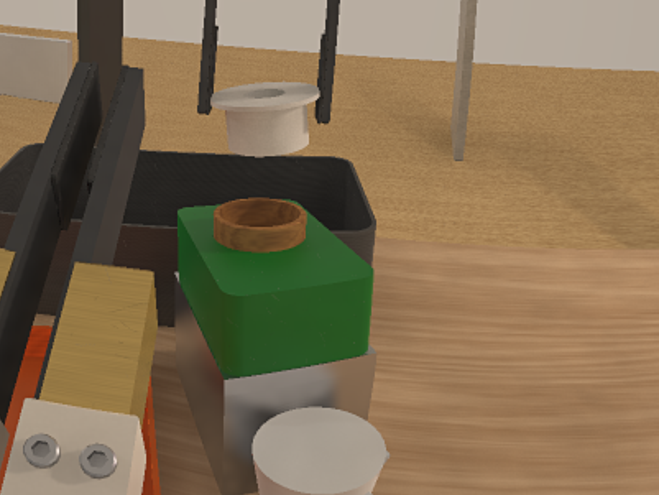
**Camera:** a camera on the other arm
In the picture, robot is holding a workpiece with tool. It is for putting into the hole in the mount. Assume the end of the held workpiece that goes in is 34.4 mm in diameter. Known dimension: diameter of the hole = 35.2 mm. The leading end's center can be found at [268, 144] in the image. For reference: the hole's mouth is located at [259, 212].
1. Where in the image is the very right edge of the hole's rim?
[300, 212]

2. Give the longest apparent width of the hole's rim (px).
81

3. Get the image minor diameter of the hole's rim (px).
27

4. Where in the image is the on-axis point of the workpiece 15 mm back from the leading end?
[266, 110]

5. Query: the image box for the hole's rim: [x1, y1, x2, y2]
[219, 199, 300, 227]

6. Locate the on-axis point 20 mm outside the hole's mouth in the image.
[260, 168]

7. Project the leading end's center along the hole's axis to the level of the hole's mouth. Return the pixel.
[267, 211]

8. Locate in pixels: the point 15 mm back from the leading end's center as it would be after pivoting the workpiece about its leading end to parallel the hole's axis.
[269, 109]

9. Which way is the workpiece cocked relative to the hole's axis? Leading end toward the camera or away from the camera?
Away

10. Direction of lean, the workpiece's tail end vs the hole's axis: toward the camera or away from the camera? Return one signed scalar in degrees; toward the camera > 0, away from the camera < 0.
3

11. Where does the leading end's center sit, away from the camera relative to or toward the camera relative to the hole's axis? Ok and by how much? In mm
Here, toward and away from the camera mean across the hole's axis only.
2 mm away

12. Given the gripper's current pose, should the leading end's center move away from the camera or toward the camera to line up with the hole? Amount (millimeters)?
2 mm toward

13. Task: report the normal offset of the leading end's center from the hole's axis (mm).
4
